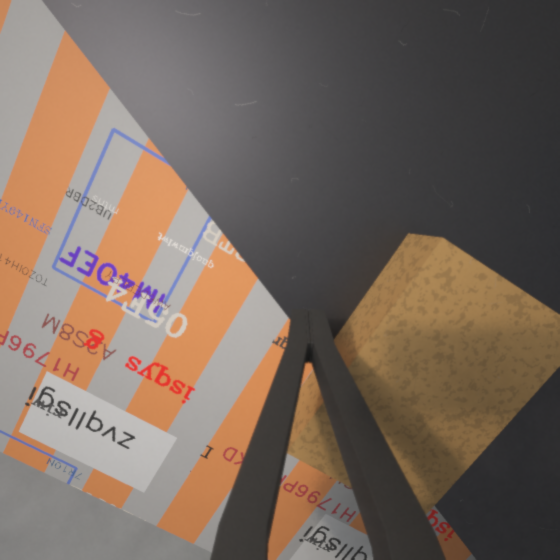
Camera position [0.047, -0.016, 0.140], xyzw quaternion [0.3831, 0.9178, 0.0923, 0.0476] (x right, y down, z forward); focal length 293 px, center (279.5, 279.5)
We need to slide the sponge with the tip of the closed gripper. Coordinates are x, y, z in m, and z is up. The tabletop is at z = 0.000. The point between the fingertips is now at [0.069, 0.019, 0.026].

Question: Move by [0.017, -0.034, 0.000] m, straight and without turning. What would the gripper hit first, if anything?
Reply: Nothing

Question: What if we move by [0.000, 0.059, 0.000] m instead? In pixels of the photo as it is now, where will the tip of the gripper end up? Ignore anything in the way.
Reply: [400, 409]

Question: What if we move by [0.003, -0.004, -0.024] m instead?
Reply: [293, 302]
